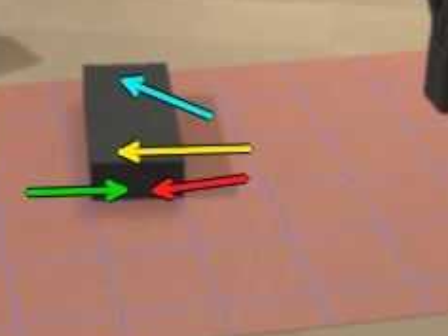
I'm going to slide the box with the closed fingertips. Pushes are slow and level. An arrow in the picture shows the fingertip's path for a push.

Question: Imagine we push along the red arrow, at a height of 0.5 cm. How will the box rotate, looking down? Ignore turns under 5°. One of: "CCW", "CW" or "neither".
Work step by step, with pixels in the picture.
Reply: The push goes from (245, 178) to (155, 190).
In the picture, it goes mostly left.
The center of mass is at (130, 128). Projected to the push's height, it's at (130, 136).
The push's line passes below the center of mass.
Pushing left, below the center of mass, turns it clockwise.
Answer: CW
